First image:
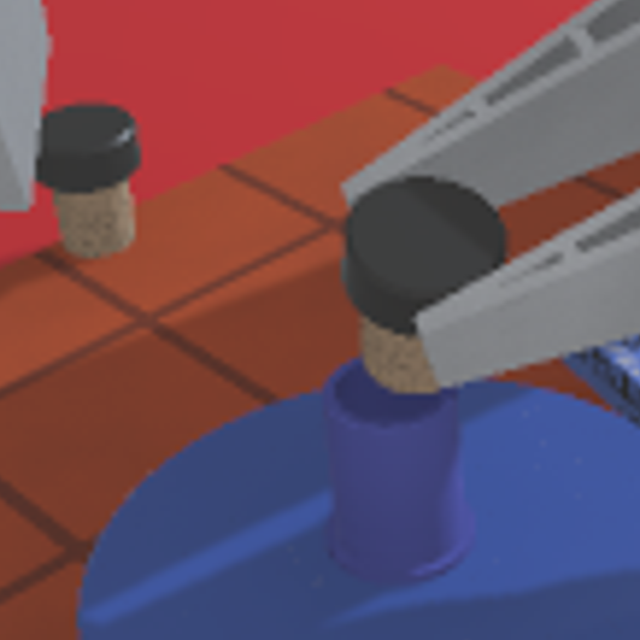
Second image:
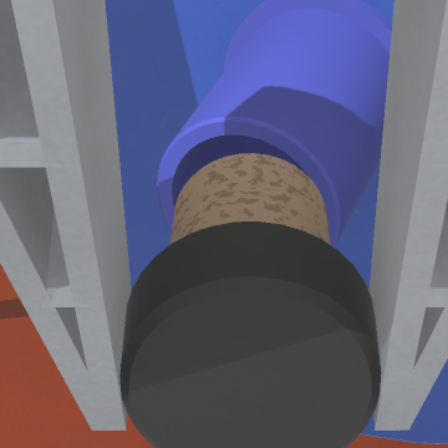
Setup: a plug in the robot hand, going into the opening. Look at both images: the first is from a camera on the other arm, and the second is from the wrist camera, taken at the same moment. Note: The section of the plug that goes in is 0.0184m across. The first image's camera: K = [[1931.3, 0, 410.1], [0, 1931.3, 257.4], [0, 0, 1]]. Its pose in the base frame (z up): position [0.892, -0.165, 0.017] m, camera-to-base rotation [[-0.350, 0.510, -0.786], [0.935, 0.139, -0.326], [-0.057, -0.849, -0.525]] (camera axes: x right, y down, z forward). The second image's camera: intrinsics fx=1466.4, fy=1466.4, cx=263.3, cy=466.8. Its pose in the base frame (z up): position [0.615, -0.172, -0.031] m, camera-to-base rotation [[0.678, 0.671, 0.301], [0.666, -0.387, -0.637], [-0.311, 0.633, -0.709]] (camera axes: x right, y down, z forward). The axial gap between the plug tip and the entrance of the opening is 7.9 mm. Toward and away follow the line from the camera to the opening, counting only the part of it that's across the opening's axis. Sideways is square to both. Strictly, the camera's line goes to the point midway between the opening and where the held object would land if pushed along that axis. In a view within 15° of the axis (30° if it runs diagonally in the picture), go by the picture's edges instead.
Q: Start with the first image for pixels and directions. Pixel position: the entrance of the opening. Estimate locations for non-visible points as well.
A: x=389, y=387
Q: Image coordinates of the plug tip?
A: x=413, y=353
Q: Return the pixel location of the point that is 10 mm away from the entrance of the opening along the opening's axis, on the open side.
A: x=385, y=339
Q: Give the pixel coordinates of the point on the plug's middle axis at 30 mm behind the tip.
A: x=426, y=234
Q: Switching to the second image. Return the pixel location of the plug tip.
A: x=250, y=220
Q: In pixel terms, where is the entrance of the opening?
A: x=246, y=207
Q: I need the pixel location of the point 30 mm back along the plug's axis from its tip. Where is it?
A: x=250, y=387
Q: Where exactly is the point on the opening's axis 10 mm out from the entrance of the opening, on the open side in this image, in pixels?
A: x=218, y=251
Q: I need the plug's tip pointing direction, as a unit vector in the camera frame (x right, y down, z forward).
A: [-0.01, -0.67, 0.74]
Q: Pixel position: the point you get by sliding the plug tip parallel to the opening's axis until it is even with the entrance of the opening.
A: x=271, y=185
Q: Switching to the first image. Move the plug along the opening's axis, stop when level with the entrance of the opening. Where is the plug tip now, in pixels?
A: x=415, y=391
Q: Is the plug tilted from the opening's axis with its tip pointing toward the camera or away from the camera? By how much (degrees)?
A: Away, 18°
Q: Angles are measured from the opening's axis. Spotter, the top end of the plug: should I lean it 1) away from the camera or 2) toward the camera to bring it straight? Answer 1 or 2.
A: 1
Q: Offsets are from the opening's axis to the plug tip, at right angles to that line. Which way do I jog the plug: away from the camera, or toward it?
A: away
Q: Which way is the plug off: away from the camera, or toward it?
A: toward
